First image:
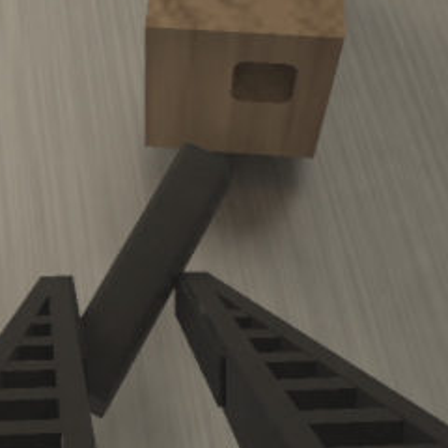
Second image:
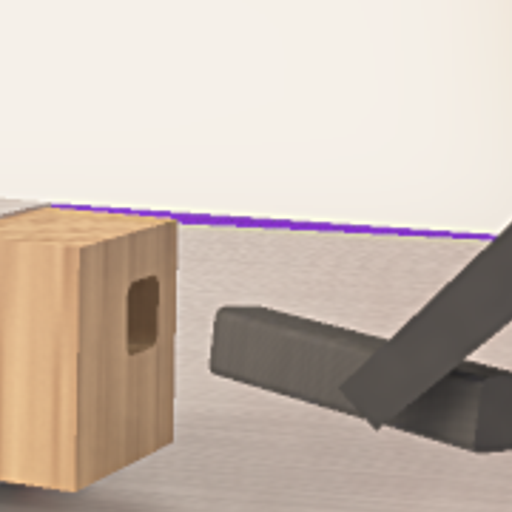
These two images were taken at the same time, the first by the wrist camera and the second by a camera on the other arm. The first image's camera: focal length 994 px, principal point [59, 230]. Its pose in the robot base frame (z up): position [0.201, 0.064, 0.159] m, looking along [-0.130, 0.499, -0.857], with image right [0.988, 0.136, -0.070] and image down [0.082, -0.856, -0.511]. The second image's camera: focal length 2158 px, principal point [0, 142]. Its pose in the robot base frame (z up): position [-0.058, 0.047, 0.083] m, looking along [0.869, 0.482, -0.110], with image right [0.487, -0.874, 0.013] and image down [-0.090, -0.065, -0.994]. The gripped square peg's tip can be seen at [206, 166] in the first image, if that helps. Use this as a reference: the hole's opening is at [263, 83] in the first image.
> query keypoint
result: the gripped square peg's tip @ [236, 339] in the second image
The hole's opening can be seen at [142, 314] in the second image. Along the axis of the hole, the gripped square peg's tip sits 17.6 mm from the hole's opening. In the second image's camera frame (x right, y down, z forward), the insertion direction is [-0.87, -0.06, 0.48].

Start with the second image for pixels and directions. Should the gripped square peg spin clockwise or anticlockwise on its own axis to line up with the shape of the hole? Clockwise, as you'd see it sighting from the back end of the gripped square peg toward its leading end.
anticlockwise

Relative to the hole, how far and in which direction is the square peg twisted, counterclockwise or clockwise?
It's twisted 4.5° clockwise.

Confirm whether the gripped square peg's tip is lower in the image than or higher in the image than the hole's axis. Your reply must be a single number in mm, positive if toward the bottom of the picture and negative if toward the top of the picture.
2

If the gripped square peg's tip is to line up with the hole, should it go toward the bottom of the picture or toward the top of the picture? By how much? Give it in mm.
2 mm up

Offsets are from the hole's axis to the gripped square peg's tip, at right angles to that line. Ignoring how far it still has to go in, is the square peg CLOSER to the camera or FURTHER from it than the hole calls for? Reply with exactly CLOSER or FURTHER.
CLOSER

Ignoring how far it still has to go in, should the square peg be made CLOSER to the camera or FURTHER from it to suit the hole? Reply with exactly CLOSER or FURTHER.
FURTHER

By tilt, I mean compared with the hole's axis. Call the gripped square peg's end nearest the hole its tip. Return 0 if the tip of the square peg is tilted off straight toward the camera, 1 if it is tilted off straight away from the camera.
1

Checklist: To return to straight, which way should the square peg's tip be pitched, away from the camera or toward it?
The tip should be pitched 20.8° toward the camera.

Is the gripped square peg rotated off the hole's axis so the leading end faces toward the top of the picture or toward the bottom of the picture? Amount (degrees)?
6.5 deg up

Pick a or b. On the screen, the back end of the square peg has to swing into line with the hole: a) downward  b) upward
b

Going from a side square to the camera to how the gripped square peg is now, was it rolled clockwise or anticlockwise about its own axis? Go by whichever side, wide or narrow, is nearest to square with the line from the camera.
anticlockwise
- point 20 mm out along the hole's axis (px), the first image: [259, 182]
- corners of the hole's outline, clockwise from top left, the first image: [234, 60], [299, 64], [290, 104], [229, 100]
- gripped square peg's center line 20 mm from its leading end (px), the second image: [350, 371]
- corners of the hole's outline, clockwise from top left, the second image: [127, 283], [159, 272], [157, 345], [125, 358]
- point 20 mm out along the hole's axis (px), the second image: [276, 330]
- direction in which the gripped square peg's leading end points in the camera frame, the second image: [-0.63, -0.13, 0.76]
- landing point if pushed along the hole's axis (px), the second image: [116, 325]
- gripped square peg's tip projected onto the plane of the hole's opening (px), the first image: [212, 80]

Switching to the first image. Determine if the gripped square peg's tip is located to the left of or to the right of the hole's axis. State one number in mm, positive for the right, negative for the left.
-8

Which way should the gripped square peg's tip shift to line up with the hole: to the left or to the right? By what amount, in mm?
8 mm right
